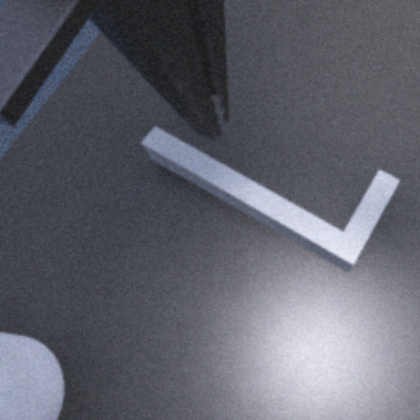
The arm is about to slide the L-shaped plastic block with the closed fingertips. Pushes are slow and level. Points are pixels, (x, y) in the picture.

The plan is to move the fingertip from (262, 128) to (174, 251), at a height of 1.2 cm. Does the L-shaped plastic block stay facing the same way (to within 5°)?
No
